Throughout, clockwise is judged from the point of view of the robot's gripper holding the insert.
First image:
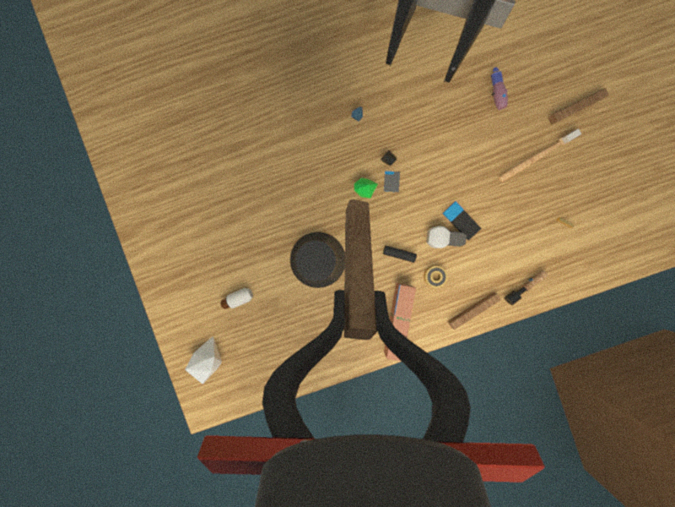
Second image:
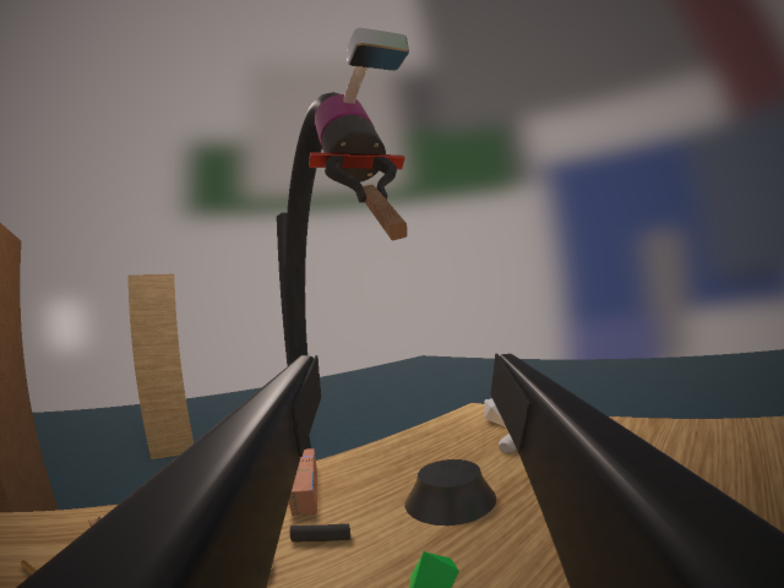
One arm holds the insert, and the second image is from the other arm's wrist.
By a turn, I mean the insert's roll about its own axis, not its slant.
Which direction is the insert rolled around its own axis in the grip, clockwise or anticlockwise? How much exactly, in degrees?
Clockwise, 13°
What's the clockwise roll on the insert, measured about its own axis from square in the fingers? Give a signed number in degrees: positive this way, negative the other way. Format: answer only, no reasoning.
13
